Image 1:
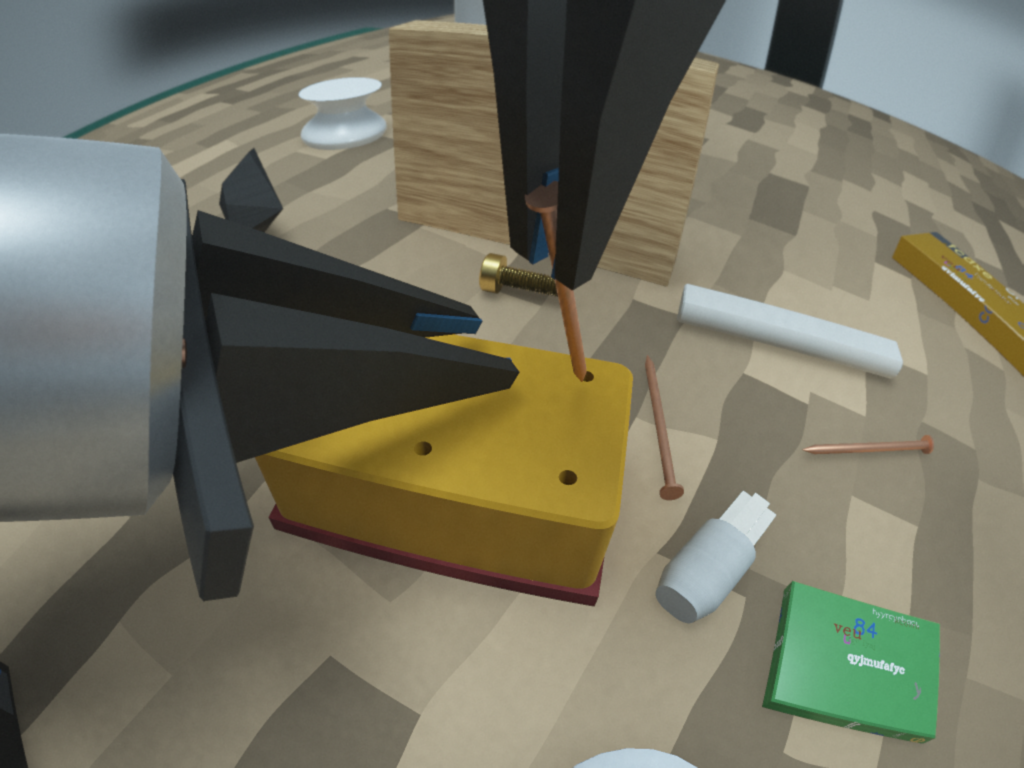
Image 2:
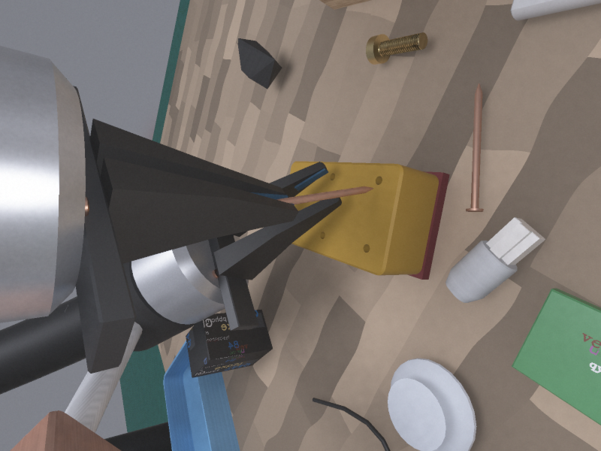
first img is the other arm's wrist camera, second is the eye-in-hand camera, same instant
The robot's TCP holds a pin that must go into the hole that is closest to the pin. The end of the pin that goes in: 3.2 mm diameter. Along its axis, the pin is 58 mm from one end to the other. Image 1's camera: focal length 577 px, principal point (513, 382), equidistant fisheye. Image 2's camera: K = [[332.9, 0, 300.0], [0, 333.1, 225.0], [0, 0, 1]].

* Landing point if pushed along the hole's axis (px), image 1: (580, 386)
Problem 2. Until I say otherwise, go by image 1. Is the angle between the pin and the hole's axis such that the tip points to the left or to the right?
Right
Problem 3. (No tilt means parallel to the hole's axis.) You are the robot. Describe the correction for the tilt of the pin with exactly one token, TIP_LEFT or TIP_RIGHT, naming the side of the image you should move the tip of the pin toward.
TIP_LEFT
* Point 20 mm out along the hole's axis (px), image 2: (348, 173)
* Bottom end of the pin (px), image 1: (581, 381)
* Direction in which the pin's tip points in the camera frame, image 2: [0.90, -0.17, 0.40]
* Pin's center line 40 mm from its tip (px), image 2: (293, 200)
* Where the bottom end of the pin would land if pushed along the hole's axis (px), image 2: (375, 188)
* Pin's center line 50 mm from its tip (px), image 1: (553, 229)
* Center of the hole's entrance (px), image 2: (378, 180)
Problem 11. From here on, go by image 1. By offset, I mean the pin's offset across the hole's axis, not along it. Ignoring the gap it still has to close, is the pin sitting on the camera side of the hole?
Yes
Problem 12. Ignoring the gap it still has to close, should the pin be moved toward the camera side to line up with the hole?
No
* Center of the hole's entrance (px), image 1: (586, 376)
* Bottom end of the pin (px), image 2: (373, 188)
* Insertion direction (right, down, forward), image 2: [0.79, 0.07, 0.61]
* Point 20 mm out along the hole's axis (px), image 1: (597, 311)
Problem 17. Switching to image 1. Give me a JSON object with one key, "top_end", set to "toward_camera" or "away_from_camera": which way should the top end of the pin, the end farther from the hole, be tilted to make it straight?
{"top_end": "away_from_camera"}
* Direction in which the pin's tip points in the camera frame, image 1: [0.19, 0.52, 0.83]
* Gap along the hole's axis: 1.8 mm
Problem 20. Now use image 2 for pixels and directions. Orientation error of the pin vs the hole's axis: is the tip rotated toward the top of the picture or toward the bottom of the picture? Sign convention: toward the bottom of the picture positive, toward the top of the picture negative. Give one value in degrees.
-17.0
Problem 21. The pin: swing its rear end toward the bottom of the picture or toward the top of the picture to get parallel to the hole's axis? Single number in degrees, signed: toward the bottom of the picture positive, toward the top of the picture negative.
-17.0
